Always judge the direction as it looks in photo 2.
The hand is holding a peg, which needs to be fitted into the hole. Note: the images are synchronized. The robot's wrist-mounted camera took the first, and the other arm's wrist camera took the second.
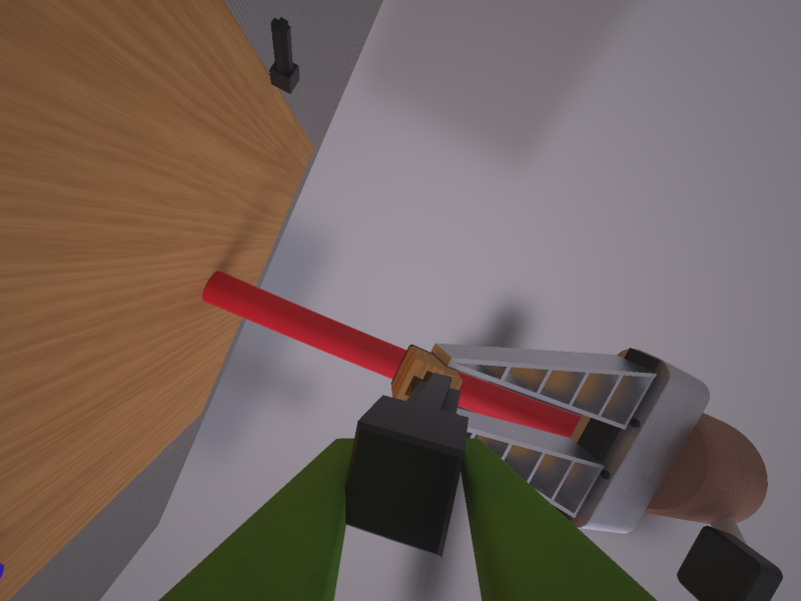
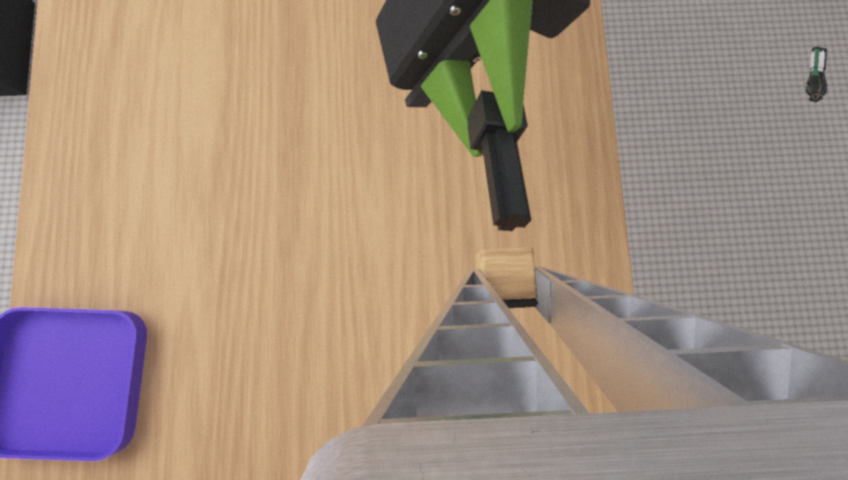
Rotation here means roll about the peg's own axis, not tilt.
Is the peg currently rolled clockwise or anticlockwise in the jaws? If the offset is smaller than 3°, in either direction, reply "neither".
anticlockwise
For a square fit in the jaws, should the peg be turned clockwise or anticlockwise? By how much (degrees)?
clockwise, 11.3°
